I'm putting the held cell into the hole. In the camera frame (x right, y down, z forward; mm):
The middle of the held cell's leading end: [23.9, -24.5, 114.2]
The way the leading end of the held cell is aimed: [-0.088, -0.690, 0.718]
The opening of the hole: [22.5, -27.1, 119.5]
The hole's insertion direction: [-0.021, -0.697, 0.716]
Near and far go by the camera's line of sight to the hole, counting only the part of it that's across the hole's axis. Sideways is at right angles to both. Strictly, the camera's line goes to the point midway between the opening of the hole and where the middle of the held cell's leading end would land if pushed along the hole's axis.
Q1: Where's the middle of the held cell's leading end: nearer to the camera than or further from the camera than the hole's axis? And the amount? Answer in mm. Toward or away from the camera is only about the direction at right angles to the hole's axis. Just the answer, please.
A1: Nearer, 1.2 mm
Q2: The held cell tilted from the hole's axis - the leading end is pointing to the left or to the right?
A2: Left
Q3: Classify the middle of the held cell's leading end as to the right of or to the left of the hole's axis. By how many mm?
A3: Right, 1.8 mm
